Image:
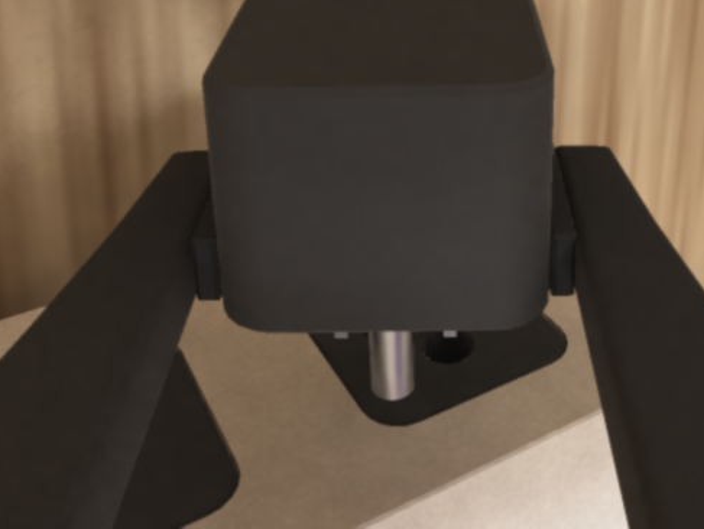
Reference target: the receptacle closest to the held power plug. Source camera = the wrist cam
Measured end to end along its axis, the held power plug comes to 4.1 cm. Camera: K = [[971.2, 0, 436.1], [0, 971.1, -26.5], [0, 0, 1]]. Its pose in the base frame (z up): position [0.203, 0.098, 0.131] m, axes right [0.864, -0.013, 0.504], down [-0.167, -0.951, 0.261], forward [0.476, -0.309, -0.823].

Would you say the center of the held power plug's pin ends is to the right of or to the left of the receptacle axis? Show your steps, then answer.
Tip at (395, 351), receptacle at (424, 319)
Gap along the axis ≈ 7.0 mm
Pushed straight in, it lands at (396, 401)
Its miss has a component of 29.7 px to the left
Scale that way ≈ 8.05 px/mm
Offset = 29.7 / 8.05 = 3.7 mm
So: left

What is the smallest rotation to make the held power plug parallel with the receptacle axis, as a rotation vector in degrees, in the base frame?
[0, 0, 0]

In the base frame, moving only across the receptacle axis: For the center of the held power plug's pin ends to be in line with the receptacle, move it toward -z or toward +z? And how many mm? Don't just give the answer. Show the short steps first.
Move to the right ≈ 3.7 mm, along [0.88, 0.00, 0.47]
Move further from the camera ≈ 14.6 mm, along [0.47, 0.00, -0.88]
z: 3.7 × 0.47 + 14.6 × -0.88 = -11.1 mm
So: -z, 11.1 mm

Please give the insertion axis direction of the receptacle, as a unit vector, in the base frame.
[0.00, -1.00, 0.00]

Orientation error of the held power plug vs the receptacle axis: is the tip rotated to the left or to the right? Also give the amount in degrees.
0°

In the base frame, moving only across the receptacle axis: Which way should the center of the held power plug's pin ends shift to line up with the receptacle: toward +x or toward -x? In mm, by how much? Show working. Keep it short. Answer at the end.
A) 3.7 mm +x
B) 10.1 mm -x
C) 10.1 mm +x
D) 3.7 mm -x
Move to the right ≈ 3.7 mm, along [0.88, 0.00, 0.47]
Move further from the camera ≈ 14.6 mm, along [0.47, 0.00, -0.88]
x: 3.7 × 0.88 + 14.6 × 0.47 = 10.1 mm
So: C

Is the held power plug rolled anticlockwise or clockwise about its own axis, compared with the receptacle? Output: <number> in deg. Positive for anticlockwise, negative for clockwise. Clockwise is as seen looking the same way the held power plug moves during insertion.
-30

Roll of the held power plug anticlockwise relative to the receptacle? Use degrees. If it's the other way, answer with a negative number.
-30

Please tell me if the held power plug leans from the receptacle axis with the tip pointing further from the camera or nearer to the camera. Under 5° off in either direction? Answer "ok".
ok

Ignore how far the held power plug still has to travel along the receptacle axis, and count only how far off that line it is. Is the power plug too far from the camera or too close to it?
Too close to the camera, by 14.6 mm.

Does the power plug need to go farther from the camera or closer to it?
Farther from the camera, by 14.6 mm.
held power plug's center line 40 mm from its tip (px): (384, 26)
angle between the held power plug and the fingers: 90°
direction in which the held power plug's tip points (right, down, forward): [0.01, 0.95, 0.31]
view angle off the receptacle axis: 52°
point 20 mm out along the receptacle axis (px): (421, 185)
